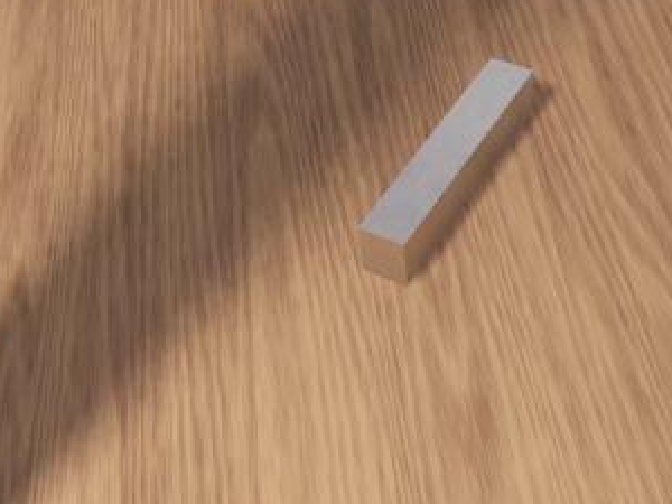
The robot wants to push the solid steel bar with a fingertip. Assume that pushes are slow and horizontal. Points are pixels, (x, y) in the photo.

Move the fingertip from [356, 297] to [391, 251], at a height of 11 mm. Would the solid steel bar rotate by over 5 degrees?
No.
